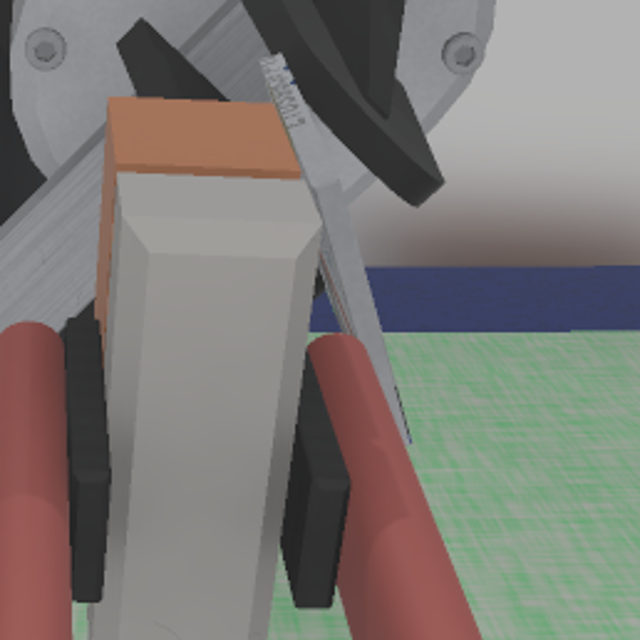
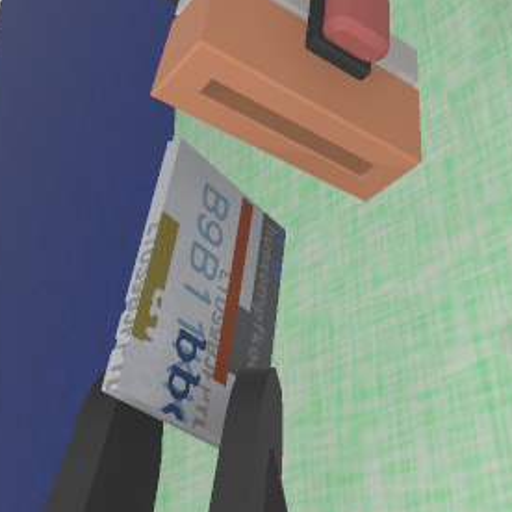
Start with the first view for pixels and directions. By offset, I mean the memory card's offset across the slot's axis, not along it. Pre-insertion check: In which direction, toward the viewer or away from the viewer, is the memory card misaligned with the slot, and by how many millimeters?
Away from the viewer, 5.6 mm
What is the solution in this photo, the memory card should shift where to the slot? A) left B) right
A
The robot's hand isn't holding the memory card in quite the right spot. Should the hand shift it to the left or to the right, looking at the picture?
It should shift it to the left.
